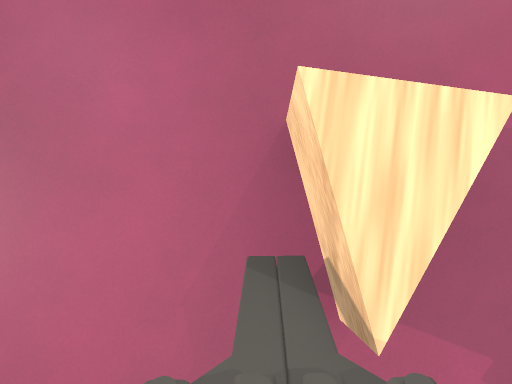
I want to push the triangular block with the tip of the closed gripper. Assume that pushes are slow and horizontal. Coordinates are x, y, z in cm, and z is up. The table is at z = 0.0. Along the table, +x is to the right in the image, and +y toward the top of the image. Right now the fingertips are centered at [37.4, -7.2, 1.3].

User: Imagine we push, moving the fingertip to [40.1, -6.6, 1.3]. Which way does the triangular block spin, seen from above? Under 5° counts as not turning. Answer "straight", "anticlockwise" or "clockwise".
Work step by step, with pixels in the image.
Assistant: The push goes from [275, 271] to [372, 247].
In the image, it goes mostly right.
The center of mass is at [372, 181]. Projected to the push's height, it's at [365, 185].
The push's line passes below the center of mass.
Pushing right, below the center of mass, turns it counterclockwise.
Answer: anticlockwise
